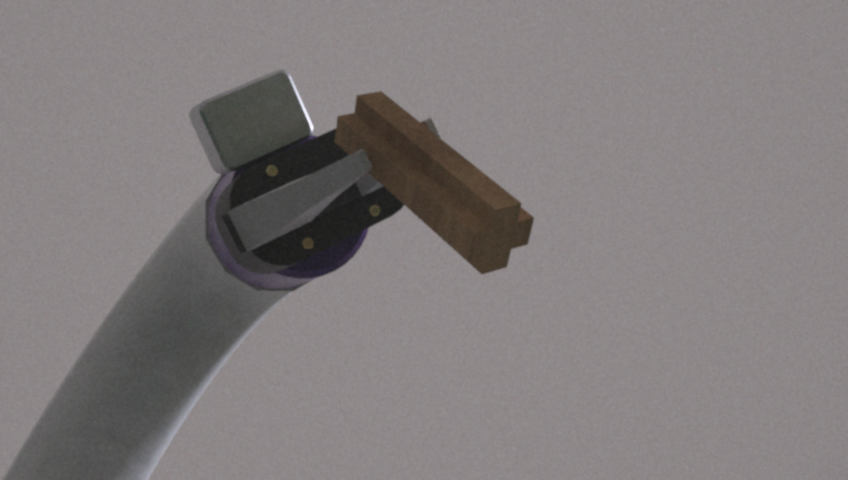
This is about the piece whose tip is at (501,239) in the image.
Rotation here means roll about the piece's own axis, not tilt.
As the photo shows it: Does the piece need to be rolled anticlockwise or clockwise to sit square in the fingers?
anticlockwise
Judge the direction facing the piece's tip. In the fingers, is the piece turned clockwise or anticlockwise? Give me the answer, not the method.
clockwise
